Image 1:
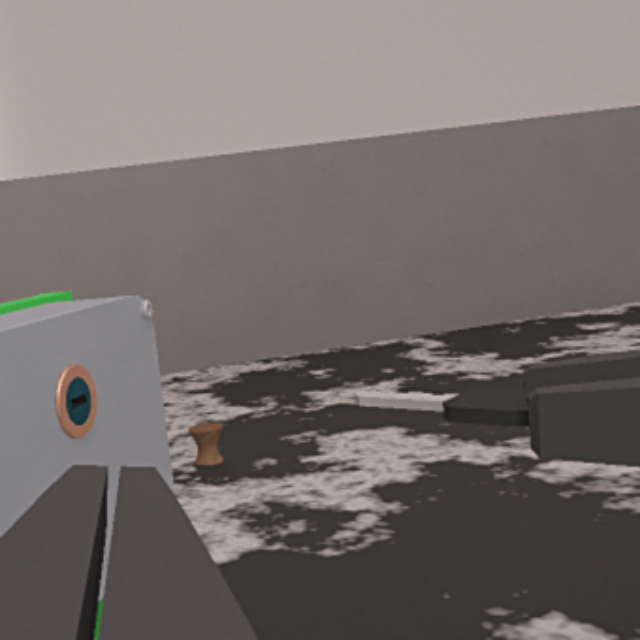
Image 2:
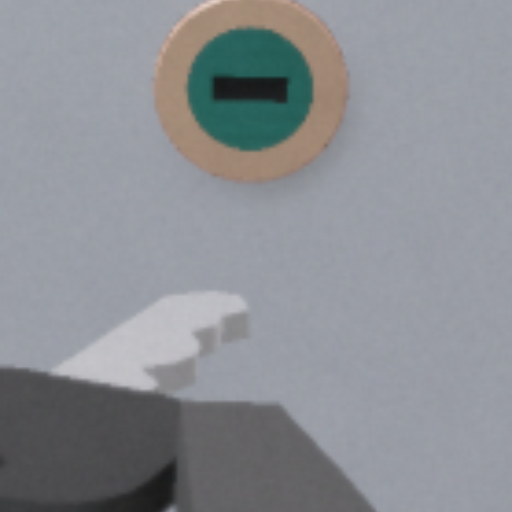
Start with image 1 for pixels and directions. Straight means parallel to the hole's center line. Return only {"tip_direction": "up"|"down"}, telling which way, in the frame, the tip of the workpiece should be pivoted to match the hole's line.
{"tip_direction": "down"}
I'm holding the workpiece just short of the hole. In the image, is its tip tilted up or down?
Up
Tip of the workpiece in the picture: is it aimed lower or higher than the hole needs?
higher
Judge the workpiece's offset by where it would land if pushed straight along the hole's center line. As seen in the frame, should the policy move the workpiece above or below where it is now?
Above
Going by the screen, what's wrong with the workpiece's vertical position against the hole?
It's low
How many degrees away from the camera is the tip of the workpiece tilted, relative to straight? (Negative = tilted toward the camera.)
19.3°
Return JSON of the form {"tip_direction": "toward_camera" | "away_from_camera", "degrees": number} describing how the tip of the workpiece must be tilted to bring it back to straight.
{"tip_direction": "toward_camera", "degrees": 19.3}
